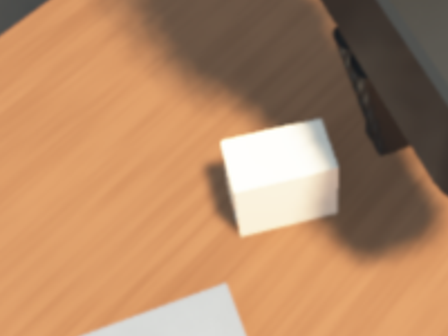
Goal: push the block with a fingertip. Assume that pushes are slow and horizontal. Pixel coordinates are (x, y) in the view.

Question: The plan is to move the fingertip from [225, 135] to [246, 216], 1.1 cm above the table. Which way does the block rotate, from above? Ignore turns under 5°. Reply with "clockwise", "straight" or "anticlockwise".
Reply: anticlockwise
